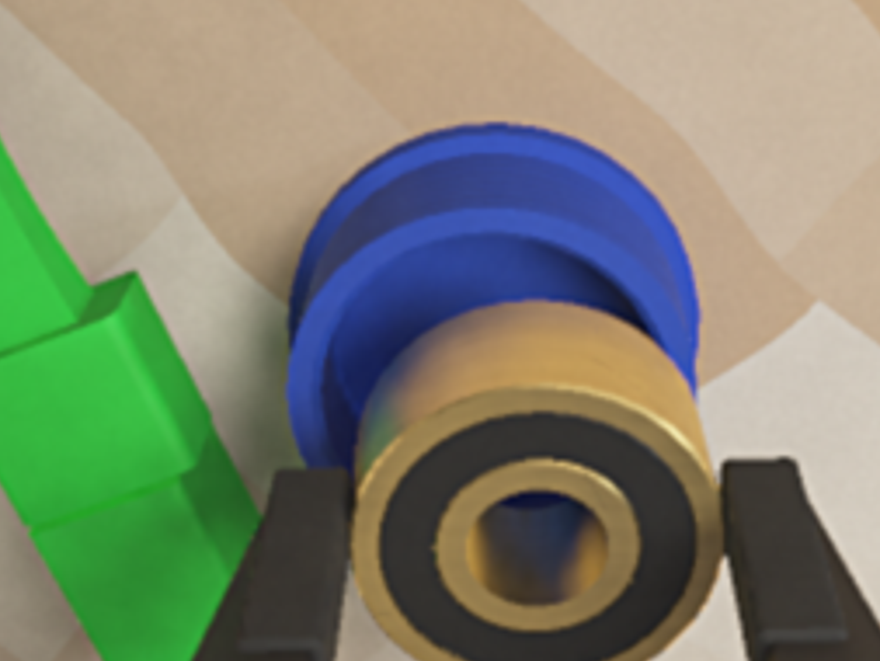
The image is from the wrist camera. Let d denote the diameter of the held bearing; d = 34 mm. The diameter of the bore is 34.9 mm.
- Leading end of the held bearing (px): (529, 455)
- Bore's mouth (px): (491, 400)
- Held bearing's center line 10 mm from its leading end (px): (534, 512)
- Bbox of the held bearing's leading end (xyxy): [358, 302, 702, 594]
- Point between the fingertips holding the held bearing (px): (534, 494)
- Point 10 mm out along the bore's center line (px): (490, 447)
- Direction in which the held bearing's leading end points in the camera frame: [0.00, -0.46, 0.89]
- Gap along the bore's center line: 6.5 mm
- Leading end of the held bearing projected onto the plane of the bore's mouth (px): (529, 425)
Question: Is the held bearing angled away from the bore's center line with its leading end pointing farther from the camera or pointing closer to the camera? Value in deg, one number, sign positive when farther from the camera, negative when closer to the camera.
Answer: -4
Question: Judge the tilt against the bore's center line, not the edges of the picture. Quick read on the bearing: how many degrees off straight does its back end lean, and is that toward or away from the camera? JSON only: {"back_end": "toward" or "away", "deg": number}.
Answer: {"back_end": "away", "deg": 4}
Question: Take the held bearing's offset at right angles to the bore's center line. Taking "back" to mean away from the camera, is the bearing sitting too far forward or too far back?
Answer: too far back
